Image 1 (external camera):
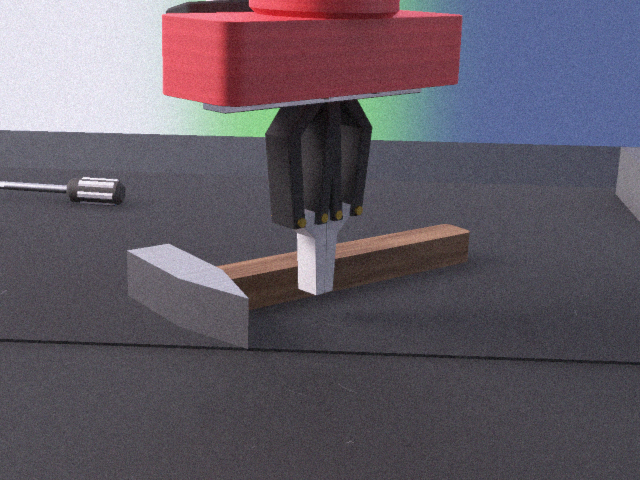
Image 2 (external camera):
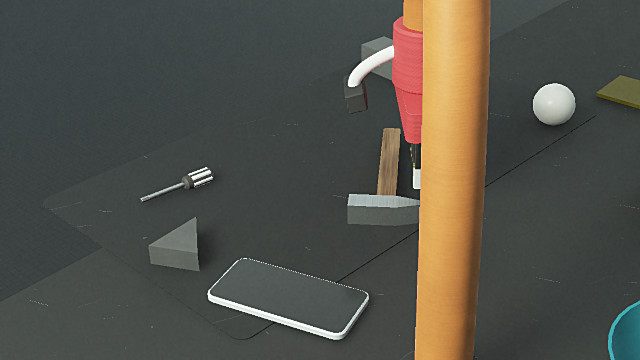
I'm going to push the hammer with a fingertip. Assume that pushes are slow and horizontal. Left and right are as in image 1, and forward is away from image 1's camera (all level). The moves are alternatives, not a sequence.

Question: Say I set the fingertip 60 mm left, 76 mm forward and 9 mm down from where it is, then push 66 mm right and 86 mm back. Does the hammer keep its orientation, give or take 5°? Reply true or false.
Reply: false

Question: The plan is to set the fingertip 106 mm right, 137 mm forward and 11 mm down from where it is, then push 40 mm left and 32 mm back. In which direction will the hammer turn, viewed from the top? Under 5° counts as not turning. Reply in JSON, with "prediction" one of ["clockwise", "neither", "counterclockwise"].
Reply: {"prediction": "neither"}

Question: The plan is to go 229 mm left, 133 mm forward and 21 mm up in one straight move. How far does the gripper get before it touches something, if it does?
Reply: About 22 mm

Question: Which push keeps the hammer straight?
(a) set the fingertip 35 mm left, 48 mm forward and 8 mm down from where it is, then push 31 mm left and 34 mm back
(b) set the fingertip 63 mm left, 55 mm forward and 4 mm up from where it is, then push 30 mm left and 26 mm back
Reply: (a)
